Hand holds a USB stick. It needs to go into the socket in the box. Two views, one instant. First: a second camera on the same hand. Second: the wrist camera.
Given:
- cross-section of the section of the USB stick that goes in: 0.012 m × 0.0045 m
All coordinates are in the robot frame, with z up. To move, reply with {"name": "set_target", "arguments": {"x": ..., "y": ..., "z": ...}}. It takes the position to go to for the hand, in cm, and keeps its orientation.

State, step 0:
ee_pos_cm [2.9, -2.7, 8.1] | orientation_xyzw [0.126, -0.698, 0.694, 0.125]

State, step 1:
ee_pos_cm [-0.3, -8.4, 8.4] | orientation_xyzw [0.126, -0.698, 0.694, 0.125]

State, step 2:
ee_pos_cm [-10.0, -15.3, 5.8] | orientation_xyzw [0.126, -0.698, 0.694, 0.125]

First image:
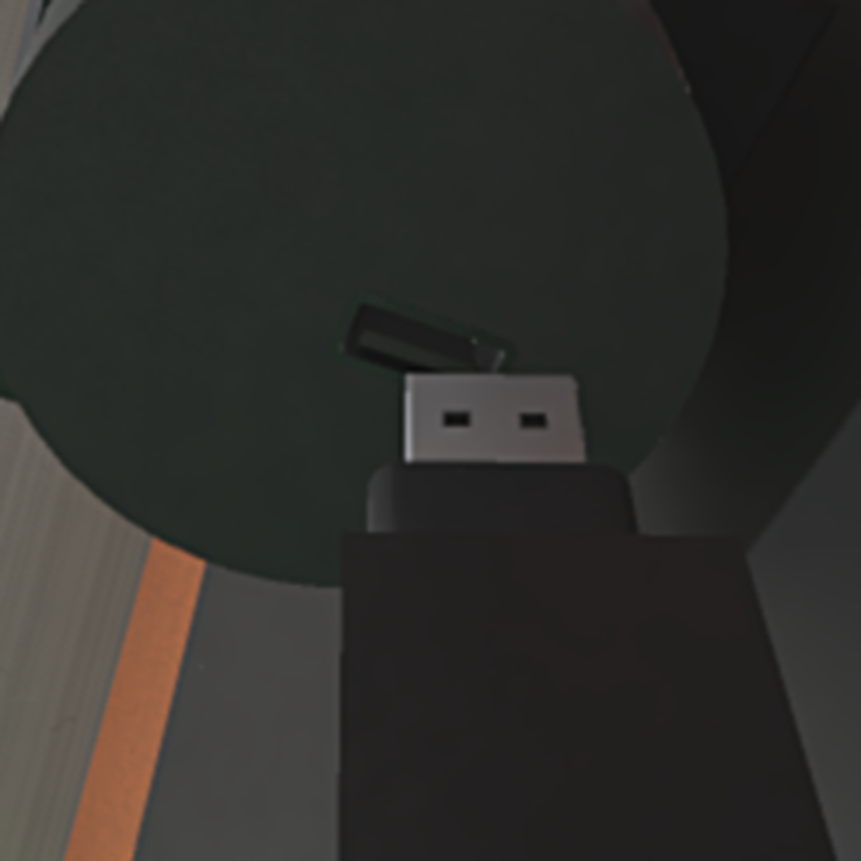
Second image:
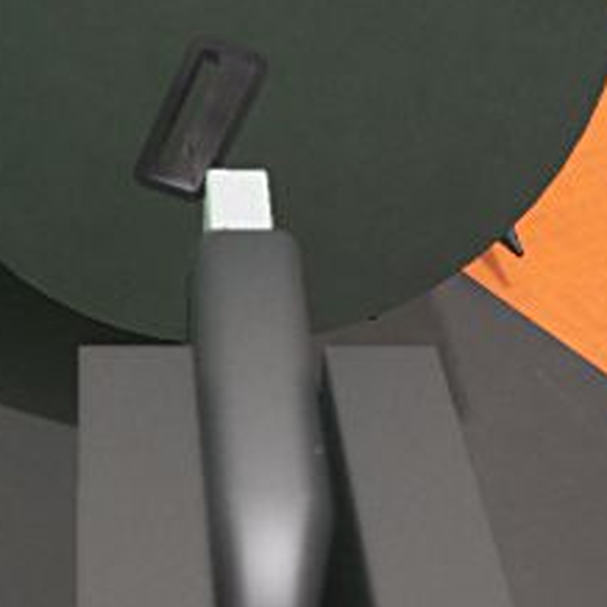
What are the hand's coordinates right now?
[-10.0, -15.3, 5.8]

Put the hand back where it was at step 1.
{"name": "set_target", "arguments": {"x": -0.3, "y": -8.4, "z": 8.4}}
